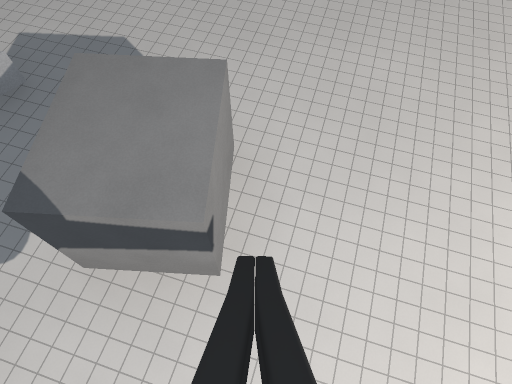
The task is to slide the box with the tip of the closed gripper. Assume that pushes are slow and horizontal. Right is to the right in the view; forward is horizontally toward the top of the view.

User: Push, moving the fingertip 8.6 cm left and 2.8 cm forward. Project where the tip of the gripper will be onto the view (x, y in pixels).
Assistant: (33, 204)

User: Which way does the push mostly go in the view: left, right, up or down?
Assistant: left

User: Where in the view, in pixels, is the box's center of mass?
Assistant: (151, 169)

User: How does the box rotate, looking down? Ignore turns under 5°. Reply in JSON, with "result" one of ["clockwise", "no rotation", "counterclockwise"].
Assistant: {"result": "clockwise"}

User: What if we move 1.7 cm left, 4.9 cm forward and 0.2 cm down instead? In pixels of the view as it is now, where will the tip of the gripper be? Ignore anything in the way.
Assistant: (215, 163)

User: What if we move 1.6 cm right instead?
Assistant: (301, 276)

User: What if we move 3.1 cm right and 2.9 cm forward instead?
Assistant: (334, 202)

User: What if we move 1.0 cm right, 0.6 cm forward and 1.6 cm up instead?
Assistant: (287, 243)

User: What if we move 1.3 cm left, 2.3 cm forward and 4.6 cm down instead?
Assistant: (228, 256)

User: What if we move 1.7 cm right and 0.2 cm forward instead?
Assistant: (303, 270)

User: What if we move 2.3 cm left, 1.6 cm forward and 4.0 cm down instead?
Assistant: (206, 265)

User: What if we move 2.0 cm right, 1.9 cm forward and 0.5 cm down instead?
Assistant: (307, 232)
